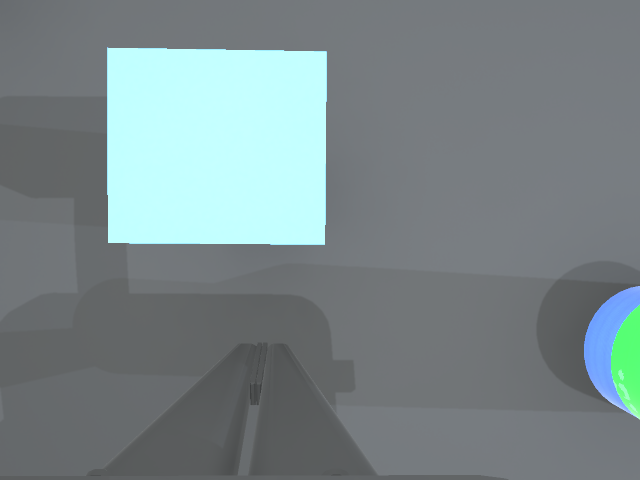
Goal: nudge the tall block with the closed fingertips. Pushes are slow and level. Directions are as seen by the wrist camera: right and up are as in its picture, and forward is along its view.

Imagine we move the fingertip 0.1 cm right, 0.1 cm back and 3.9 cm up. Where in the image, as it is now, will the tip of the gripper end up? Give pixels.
(264, 215)

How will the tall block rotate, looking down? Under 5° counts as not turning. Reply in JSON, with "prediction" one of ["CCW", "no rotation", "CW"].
{"prediction": "no rotation"}
